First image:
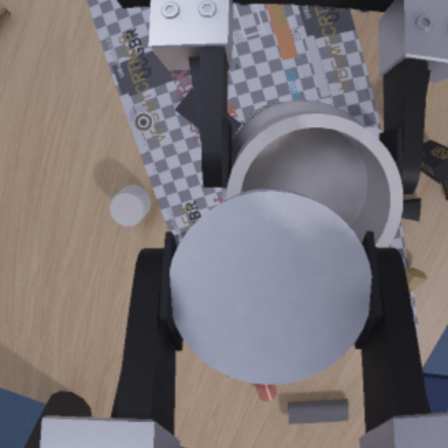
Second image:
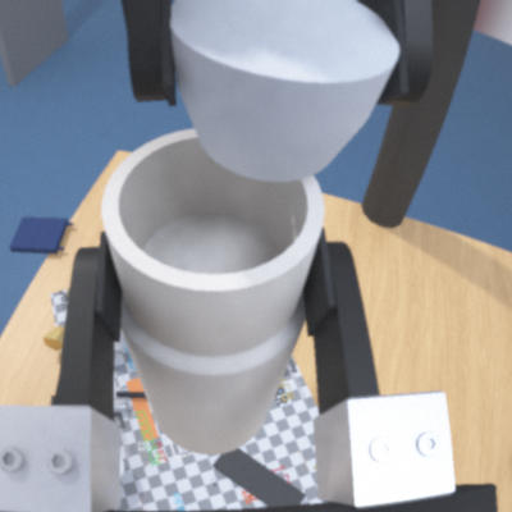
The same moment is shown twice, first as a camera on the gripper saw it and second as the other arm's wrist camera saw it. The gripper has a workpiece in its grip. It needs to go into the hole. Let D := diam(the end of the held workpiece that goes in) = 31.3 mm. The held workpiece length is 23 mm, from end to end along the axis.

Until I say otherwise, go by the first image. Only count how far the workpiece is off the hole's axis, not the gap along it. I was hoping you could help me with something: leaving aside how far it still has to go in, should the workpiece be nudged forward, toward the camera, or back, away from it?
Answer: forward
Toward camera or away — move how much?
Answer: 7 mm toward the camera.
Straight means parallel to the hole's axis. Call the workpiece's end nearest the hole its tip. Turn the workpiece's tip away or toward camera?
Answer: toward
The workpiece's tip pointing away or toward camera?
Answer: away
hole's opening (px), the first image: (316, 203)
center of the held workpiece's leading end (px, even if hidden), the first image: (269, 257)
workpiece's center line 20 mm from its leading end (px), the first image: (270, 289)
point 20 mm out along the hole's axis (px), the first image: (330, 227)
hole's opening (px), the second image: (213, 195)
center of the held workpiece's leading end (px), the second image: (267, 131)
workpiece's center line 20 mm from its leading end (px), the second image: (283, 34)
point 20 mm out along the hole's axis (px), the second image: (214, 98)
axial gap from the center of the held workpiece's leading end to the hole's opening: 6 mm
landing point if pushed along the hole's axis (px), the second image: (264, 155)
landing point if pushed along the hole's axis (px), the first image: (268, 248)
